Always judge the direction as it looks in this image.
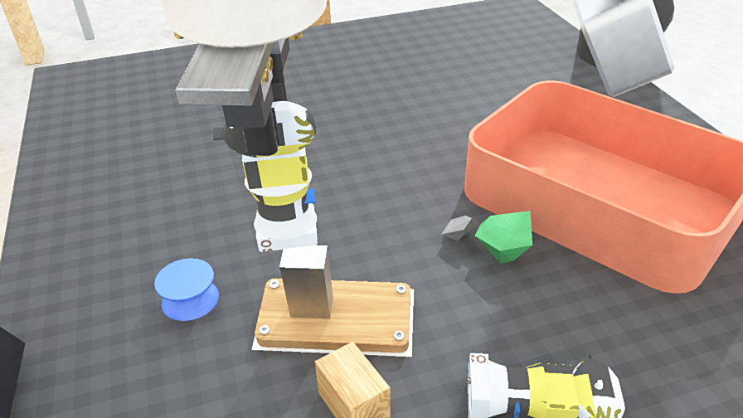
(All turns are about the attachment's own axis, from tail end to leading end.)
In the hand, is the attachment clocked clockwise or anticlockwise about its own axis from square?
Anticlockwise
